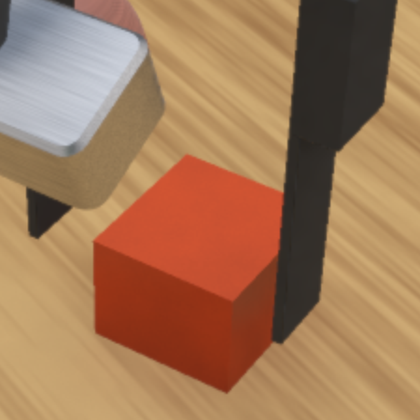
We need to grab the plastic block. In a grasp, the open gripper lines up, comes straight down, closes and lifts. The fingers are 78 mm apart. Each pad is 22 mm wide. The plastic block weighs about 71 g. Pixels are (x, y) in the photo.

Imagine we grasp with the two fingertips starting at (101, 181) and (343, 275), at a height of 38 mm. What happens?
The fingers miss it, and close on air.
